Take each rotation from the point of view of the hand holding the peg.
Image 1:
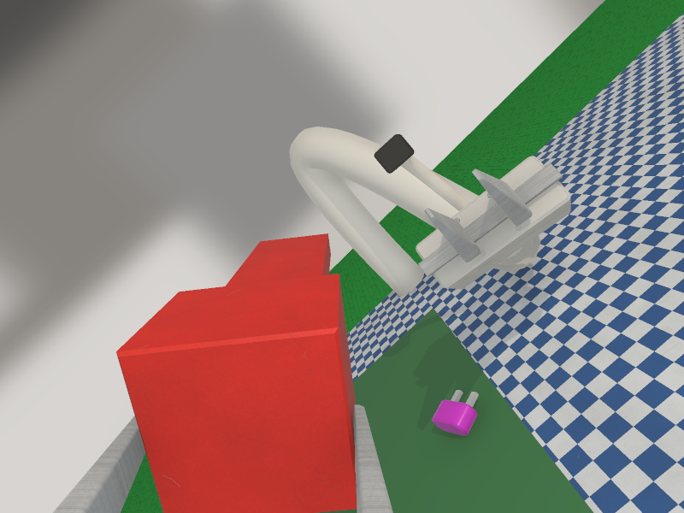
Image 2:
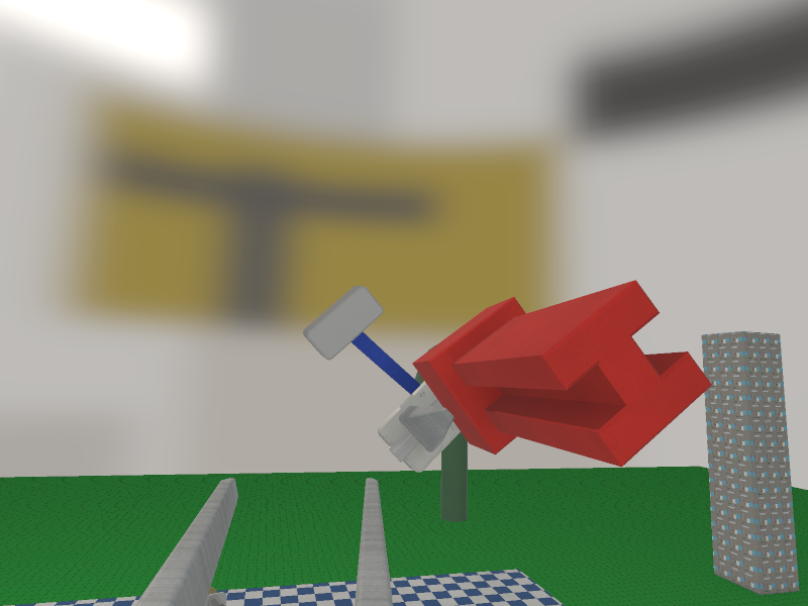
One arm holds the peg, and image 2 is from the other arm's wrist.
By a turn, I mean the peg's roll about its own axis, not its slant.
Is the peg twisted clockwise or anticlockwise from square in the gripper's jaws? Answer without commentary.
Anticlockwise

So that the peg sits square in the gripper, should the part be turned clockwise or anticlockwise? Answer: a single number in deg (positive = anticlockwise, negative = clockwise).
-7.3

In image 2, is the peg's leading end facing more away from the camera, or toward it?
Toward
